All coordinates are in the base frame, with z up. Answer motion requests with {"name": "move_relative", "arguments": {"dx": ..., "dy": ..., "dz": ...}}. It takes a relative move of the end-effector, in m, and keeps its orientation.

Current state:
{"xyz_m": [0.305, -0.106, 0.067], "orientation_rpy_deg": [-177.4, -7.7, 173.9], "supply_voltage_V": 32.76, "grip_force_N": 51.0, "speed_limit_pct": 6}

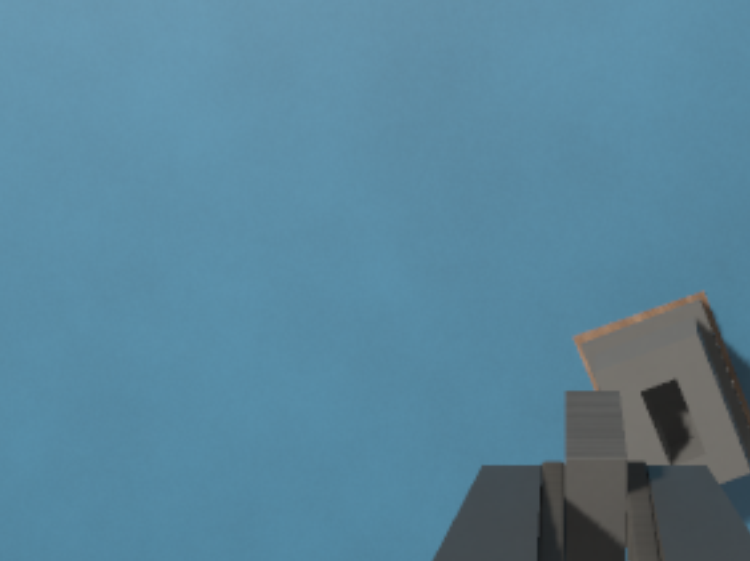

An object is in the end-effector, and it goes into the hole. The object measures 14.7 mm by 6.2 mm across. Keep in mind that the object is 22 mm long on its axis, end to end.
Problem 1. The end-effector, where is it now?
[0.305, -0.106, 0.067]
